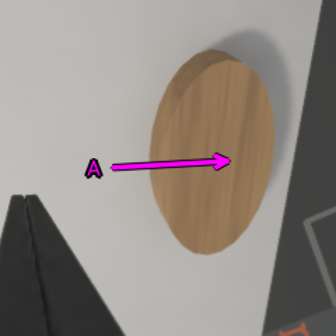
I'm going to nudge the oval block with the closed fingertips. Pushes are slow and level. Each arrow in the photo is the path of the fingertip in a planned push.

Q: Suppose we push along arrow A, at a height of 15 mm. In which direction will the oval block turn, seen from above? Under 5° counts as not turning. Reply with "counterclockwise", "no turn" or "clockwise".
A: no turn
